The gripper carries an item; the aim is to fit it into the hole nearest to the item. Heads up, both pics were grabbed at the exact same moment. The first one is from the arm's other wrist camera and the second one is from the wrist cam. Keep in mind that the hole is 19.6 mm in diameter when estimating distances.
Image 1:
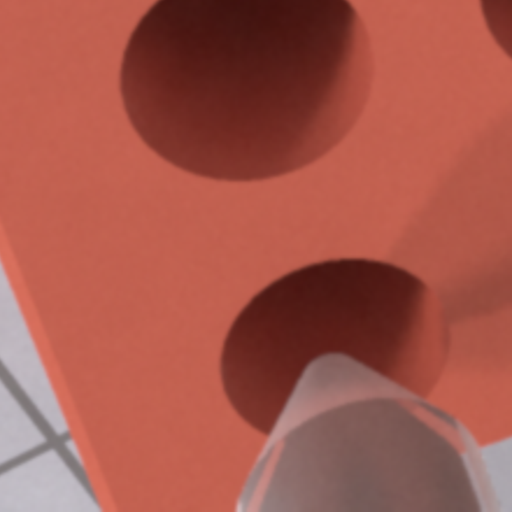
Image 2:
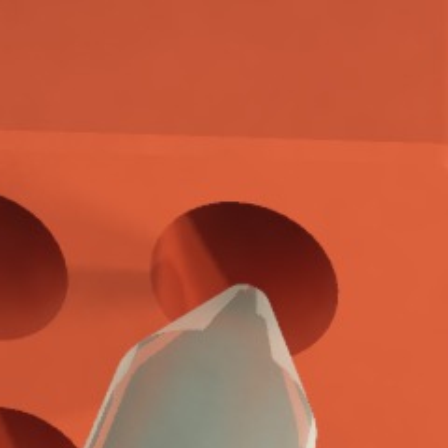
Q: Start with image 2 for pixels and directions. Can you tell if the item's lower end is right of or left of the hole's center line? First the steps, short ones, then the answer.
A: Leading end at (246, 303), hole at (242, 283)
Gap along the axis ≈ 3.2 mm
Pushed straight in, it lands at (250, 286)
Its miss has a component of 9.0 px right
Scale that way ≈ 9.86 px/mm
Offset = 9.0 / 9.86 = 0.9 mm
Answer: Right
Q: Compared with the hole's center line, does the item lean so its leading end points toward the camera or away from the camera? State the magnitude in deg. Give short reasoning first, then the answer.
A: If it were straight, the item would be seen about 35° from end-on
It's seen about 38° from end-on
Its rear end leans 38 - 35 = 3° away from the camera, so its leading end points toward the camera
Answer: Toward, 3°
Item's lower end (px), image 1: (330, 377)
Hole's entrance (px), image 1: (337, 354)
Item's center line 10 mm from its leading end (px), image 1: (349, 448)
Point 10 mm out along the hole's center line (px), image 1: (349, 428)
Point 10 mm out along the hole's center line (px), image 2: (228, 340)
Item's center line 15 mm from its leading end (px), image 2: (216, 400)
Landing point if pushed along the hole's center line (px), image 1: (326, 355)
